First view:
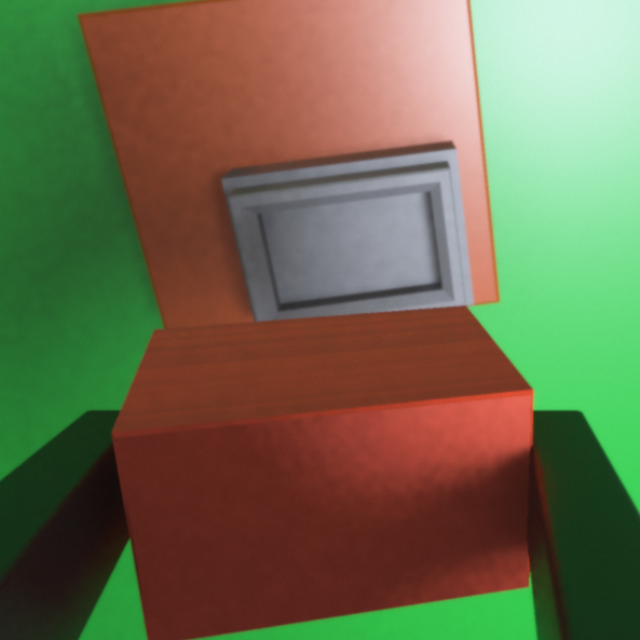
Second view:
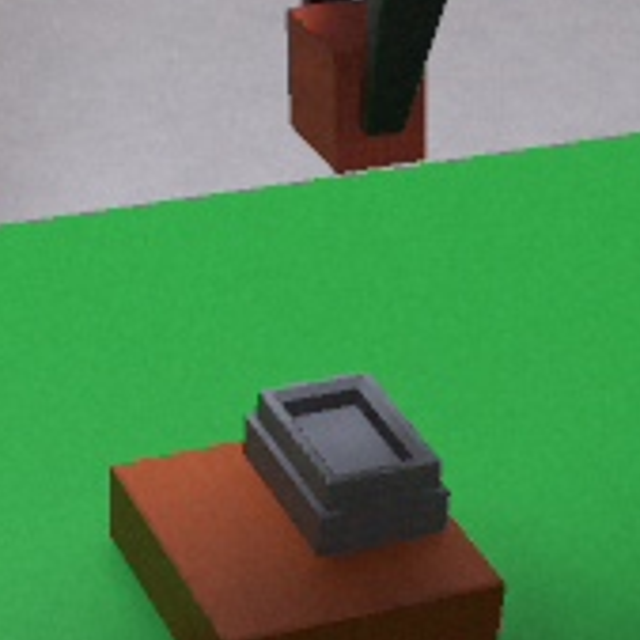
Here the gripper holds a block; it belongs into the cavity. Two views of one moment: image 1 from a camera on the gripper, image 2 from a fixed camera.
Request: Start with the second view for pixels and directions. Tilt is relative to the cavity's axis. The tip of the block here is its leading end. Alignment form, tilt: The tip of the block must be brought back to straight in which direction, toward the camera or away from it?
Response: The tip must be brought back 6° away from the camera.
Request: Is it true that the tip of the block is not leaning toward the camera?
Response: No
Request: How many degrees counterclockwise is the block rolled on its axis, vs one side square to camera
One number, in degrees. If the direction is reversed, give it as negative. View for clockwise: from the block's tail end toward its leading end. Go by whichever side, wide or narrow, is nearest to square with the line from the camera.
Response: 18
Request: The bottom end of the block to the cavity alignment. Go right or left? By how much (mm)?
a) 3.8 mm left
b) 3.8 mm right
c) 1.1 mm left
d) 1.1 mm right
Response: b
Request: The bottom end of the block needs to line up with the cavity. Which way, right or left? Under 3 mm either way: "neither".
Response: Right
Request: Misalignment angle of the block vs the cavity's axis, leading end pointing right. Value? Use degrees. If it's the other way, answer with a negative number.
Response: 6
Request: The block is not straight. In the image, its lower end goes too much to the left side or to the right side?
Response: right
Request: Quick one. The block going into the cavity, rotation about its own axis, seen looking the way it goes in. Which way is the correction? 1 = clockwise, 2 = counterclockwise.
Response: 2
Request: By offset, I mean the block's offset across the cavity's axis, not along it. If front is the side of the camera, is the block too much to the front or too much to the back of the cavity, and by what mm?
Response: Too much to the front, 1.9 mm.
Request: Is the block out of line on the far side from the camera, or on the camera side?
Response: On the camera side, 1.9 mm.
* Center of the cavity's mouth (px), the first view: [352, 255]
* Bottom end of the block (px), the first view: [322, 399]
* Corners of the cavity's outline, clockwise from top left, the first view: [255, 216], [430, 193], [443, 292], [276, 315]
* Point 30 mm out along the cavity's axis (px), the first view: [344, 310]
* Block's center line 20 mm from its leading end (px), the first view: [337, 491]
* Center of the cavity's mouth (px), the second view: [348, 423]
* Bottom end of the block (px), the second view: [355, 143]
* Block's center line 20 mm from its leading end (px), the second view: [354, 45]
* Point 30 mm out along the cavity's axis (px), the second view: [359, 307]
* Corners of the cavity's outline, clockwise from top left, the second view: [281, 395], [357, 380], [417, 453], [338, 469]
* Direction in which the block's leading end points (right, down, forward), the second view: [0.07, 0.79, 0.61]
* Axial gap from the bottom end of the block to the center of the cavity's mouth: 69.0 mm
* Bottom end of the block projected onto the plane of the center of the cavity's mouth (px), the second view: [331, 426]
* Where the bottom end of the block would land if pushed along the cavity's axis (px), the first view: [348, 234]
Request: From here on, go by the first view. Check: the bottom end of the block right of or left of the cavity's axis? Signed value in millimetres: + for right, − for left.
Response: -1.2
